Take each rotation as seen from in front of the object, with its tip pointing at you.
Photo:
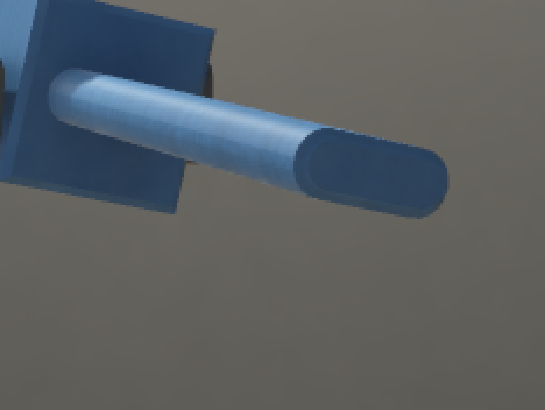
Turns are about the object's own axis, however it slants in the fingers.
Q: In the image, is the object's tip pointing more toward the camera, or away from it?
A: Toward
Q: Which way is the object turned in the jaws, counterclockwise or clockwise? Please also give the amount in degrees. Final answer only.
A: Clockwise, 9°
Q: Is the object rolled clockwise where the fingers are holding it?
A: Yes
